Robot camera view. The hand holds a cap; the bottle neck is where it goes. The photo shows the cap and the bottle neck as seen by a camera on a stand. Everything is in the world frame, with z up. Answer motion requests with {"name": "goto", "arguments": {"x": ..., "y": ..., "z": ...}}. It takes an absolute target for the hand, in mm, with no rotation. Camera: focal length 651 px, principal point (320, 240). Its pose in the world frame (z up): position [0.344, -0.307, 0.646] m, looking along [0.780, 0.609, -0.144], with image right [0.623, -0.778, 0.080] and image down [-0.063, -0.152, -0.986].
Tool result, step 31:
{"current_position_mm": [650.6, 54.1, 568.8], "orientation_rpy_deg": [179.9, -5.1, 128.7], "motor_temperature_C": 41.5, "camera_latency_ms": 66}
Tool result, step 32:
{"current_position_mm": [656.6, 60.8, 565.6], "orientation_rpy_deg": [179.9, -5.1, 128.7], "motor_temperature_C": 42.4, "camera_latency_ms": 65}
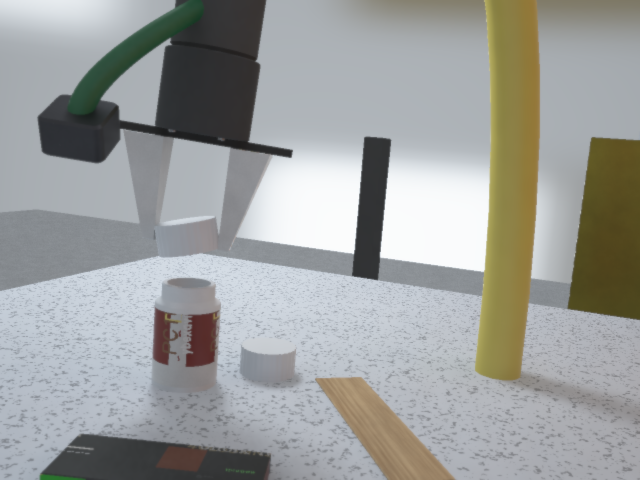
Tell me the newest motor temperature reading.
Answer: 42.4 C

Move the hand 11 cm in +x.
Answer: {"name": "goto", "arguments": {"x": 766.6, "y": 60.8, "z": 565.6}}

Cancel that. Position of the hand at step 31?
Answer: [650.6, 54.1, 568.8]
